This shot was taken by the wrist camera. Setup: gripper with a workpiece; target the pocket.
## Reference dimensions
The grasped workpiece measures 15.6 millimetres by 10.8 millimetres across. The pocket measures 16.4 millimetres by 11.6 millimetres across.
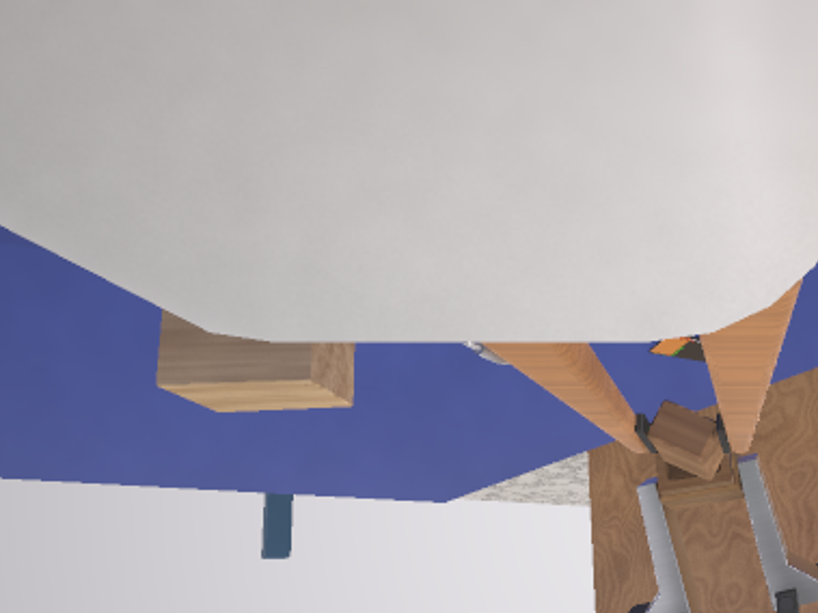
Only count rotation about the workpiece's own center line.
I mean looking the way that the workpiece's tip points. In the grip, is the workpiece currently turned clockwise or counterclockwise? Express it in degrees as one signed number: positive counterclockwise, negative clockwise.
-24
